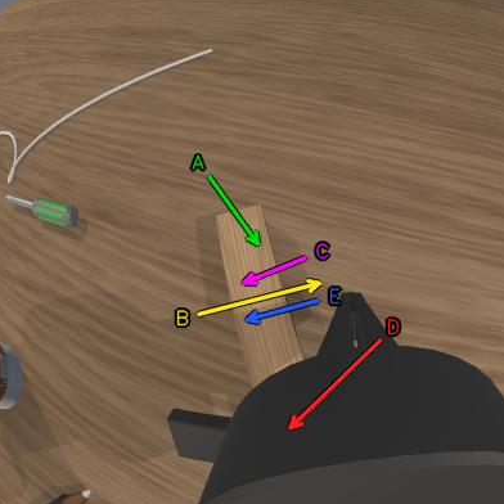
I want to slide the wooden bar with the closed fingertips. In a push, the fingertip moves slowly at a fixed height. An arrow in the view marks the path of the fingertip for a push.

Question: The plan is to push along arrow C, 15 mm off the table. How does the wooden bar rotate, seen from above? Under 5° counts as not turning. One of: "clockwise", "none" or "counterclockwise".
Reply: counterclockwise
